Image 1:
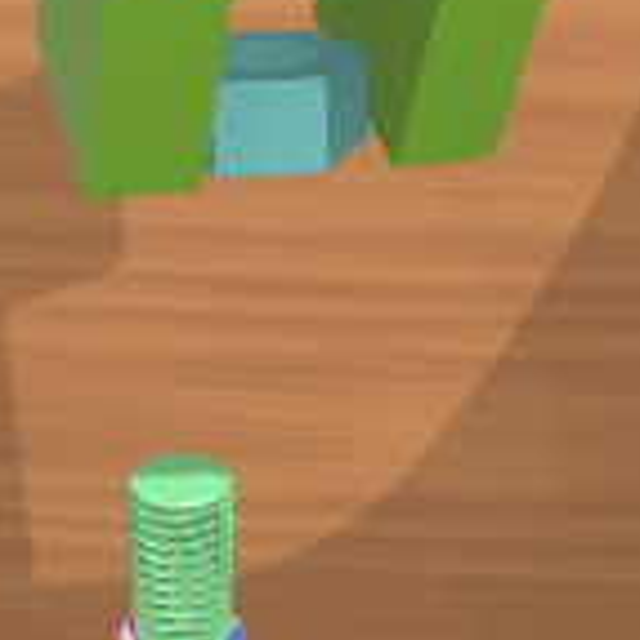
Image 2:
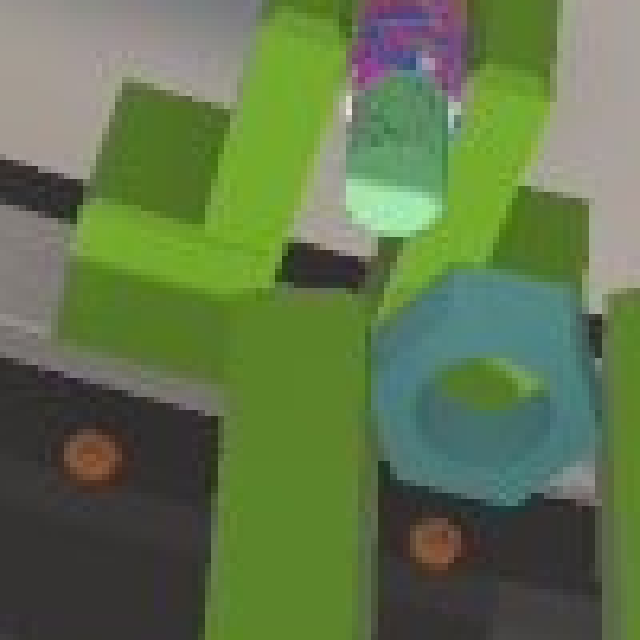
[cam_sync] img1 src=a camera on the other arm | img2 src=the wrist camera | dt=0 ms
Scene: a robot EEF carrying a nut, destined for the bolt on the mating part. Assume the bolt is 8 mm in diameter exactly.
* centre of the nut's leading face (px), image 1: (263, 146)
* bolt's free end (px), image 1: (181, 477)
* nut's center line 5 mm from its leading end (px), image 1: (262, 79)
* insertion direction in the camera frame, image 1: [0.02, 0.96, 0.28]
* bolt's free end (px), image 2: (393, 192)
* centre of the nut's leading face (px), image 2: (486, 353)
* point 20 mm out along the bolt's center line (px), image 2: (381, 332)
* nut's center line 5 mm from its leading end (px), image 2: (484, 397)
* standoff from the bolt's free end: 24.9 mm
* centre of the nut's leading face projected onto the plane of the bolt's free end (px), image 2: (486, 174)
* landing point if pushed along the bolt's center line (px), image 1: (260, 454)
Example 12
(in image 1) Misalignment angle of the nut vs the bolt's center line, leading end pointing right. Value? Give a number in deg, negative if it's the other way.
1
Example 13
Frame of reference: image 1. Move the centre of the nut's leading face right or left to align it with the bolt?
left
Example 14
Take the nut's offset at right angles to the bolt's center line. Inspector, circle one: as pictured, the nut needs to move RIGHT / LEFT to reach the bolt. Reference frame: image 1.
Left
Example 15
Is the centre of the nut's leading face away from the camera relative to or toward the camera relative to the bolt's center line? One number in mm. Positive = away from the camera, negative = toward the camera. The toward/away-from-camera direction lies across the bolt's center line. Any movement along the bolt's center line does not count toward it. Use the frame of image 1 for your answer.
3.5
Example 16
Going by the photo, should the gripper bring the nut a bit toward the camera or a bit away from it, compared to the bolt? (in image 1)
A bit toward the camera, 3.5 mm.
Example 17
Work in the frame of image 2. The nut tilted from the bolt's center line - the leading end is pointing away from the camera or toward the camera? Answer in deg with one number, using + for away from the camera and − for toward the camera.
-1
